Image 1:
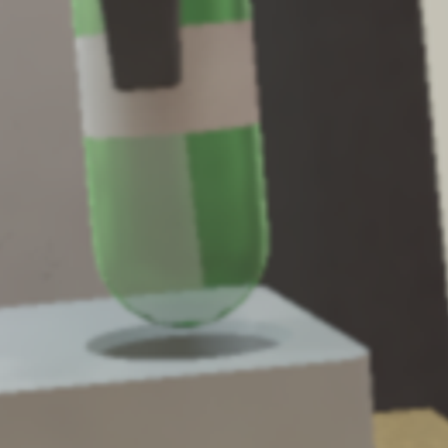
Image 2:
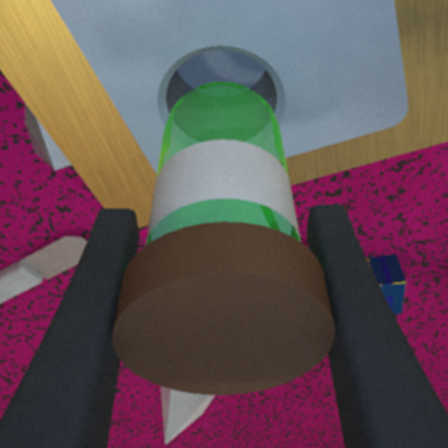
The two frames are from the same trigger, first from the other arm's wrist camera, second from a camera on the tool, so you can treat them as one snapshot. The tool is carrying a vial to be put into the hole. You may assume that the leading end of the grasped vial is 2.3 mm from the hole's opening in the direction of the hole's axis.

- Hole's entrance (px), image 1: (187, 339)
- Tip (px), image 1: (186, 325)
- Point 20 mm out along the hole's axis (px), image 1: (177, 214)
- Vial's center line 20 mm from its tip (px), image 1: (176, 200)
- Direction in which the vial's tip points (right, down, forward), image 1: [0.09, 0.99, 0.07]
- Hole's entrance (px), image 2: (221, 105)
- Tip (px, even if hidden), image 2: (222, 110)
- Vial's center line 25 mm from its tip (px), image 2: (222, 174)
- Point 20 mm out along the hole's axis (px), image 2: (222, 153)
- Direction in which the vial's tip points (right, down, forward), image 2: [-0.05, -0.63, 0.77]
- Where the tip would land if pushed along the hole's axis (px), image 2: (221, 105)
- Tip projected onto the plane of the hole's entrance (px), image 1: (187, 339)
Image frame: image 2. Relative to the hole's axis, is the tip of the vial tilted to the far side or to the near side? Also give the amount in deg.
0.0°
